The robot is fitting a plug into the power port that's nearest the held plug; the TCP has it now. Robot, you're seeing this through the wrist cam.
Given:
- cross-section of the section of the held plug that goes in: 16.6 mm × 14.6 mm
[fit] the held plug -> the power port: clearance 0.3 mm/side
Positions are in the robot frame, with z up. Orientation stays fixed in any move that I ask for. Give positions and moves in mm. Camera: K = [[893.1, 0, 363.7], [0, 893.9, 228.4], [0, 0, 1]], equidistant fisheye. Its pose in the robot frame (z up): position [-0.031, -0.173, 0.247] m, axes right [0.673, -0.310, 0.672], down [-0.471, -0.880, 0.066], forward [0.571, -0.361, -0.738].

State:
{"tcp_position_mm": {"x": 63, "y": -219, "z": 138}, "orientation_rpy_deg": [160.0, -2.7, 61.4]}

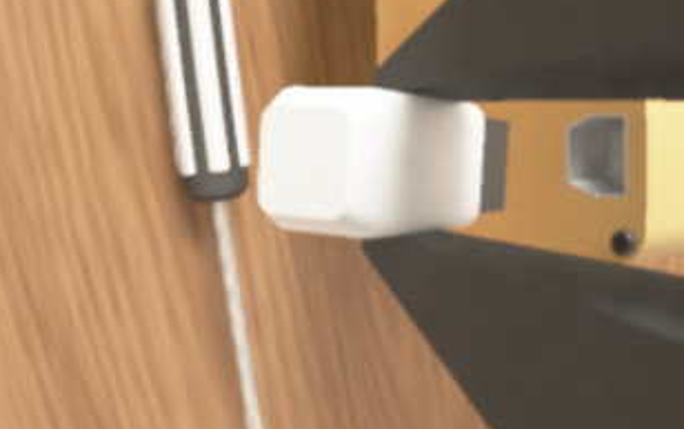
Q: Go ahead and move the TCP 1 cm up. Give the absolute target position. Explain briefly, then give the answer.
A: Now at {"x": 63, "y": -219, "z": 138}
Move by {"x": 0, "y": 0, "z": 10}
x: 63 + 0 = 63
y: -219 + 0 = -219
z: 138 + 10 = 148
So: {"x": 63, "y": -219, "z": 148}
